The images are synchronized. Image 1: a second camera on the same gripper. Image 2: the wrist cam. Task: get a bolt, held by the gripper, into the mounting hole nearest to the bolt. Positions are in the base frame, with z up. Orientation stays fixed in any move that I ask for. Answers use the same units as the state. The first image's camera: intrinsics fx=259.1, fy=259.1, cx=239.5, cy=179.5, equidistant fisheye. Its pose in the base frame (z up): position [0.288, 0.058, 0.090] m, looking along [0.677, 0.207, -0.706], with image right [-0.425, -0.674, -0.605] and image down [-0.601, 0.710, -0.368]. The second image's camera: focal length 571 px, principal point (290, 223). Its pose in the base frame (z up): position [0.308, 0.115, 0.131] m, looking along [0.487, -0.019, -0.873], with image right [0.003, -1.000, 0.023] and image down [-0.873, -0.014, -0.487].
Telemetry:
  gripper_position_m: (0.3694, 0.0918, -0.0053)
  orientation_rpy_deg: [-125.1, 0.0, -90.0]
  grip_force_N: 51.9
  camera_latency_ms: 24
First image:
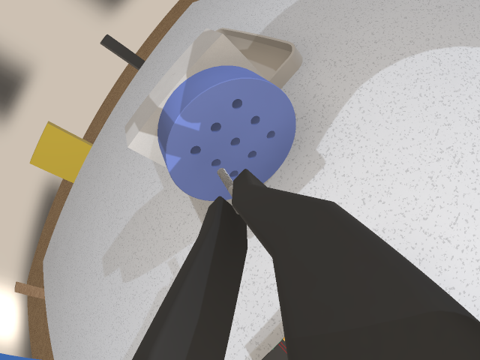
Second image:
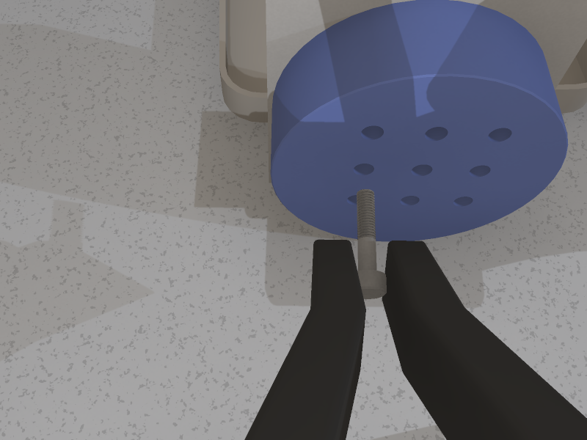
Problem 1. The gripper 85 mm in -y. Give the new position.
(0.3694, 0.0068, -0.0053)
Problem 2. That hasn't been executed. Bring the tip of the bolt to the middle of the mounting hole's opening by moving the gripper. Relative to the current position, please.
(0.0081, 0.0000, -0.0003)
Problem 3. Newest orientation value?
[-125.1, 0.0, -90.0]
